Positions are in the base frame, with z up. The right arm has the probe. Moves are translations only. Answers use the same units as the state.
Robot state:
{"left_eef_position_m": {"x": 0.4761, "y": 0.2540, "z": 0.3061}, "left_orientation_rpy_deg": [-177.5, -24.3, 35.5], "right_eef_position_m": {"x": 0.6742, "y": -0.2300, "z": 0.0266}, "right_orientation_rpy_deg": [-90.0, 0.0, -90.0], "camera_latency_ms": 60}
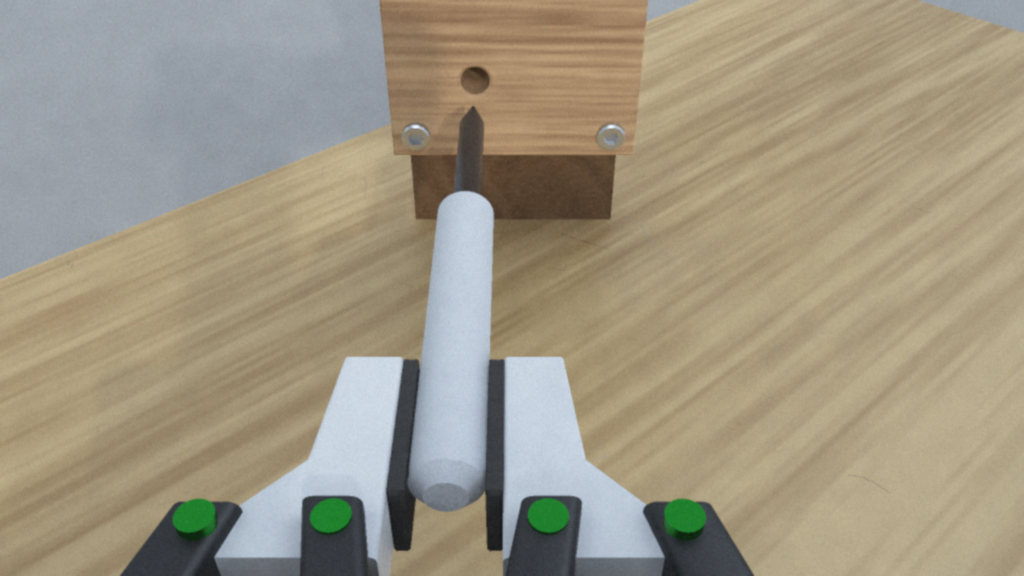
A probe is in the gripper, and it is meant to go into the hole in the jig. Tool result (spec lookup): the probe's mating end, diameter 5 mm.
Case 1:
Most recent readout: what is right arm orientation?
[-90.0, 0.0, -90.0]
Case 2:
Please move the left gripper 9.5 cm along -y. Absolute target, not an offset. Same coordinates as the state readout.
{"x": 0.4761, "y": 0.1590, "z": 0.3061}
